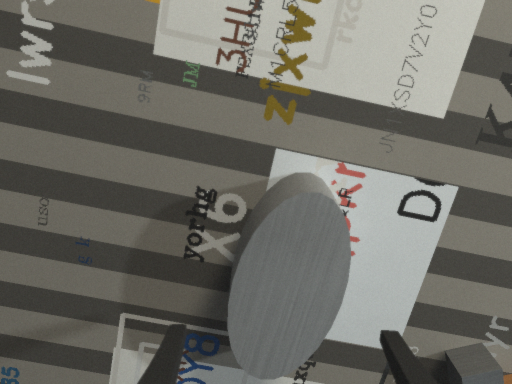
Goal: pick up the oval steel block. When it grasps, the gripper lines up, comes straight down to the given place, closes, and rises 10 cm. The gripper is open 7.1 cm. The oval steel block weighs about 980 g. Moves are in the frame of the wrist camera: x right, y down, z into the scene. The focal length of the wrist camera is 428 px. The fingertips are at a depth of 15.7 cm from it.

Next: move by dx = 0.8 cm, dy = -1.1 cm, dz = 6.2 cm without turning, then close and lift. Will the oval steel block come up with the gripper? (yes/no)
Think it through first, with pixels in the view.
Open fingertips: (221, 268) and (360, 272)
Their height above the table: 0.7 cm
Way in: clear.
The fingers overlap it by 2.4 cm from their tips.
Width at the pads: 5.2 cm
Once gripped, the pads press on it about 5° from head-on.
Weight: about 980 g
Center of mass: (285, 275), 0.2 cm horizontally from the middle of where it's gripped
The pads can hold that.
Answer: yes

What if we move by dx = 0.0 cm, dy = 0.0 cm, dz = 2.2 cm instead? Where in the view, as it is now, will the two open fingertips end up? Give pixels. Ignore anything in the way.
(195, 312) and (365, 317)

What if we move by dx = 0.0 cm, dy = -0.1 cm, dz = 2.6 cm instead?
(196, 307) and (362, 312)
